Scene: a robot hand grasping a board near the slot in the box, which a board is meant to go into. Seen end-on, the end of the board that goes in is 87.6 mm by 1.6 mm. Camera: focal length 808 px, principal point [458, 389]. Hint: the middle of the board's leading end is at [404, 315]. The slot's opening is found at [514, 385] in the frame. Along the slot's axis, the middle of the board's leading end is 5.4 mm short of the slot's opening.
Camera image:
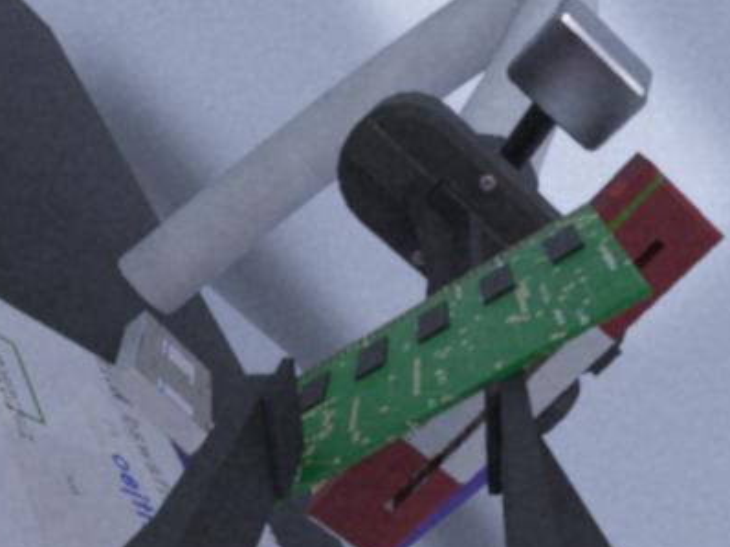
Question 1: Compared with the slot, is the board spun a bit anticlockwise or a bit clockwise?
clockwise
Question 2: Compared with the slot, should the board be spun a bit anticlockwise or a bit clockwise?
anticlockwise
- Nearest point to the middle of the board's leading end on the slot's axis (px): [516, 396]
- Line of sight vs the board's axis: 22°
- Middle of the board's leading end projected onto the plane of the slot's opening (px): [405, 307]
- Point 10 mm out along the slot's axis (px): [517, 405]
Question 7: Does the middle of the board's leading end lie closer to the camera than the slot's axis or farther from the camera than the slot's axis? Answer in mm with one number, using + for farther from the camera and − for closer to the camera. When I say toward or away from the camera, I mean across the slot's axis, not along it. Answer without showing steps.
-18.5
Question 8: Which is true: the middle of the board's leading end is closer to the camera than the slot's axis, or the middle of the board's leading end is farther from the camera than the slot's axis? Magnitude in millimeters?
18.5 mm closer
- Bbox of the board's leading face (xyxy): [243, 206, 581, 413]
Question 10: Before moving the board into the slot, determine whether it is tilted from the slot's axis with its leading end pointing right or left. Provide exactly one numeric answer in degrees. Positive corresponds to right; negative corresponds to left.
-2
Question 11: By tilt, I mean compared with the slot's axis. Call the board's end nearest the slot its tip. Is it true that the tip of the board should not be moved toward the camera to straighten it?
Yes
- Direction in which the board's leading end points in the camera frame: [-0.04, -0.45, 0.89]
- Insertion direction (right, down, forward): [0.00, -0.42, 0.91]
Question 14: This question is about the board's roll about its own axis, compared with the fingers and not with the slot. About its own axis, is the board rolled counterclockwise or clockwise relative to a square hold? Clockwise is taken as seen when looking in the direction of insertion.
Counterclockwise
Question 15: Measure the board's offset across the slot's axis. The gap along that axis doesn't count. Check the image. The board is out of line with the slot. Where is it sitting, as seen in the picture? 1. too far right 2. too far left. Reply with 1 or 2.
2
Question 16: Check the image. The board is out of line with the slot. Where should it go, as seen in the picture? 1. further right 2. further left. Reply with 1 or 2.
1
